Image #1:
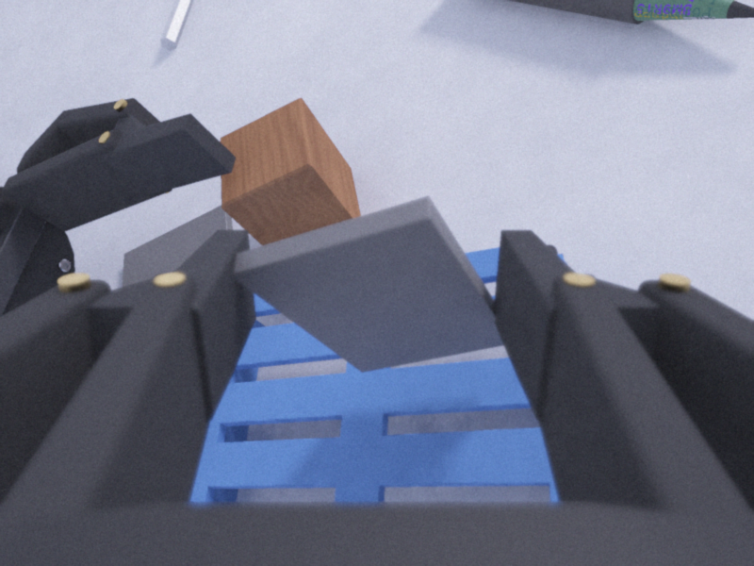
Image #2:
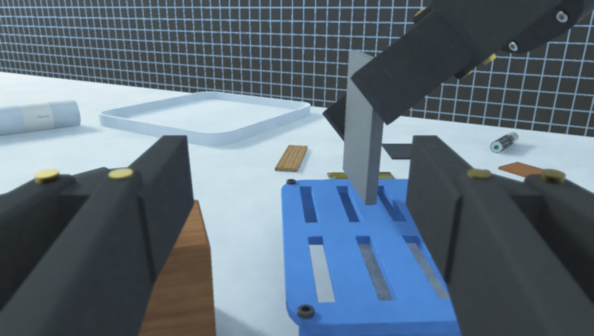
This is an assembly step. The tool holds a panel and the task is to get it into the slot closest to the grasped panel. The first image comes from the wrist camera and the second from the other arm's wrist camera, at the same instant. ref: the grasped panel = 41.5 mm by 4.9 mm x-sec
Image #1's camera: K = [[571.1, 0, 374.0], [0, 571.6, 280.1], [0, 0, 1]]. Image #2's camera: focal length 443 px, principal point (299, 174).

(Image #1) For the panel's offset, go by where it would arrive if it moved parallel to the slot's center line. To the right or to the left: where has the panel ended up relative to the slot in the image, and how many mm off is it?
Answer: To the left, 3.9 mm
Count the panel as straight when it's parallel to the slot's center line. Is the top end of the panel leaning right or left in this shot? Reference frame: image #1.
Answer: Left.
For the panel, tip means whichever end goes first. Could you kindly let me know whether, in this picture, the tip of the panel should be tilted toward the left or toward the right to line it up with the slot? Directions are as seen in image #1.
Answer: The tip should be tilted toward the left.
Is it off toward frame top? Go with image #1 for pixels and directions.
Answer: No
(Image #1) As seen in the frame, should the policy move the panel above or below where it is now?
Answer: Above
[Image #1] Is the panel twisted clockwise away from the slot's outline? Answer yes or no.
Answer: No
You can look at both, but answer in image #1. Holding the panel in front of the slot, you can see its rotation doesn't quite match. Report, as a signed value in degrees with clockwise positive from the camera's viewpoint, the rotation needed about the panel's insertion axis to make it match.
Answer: +4 degrees
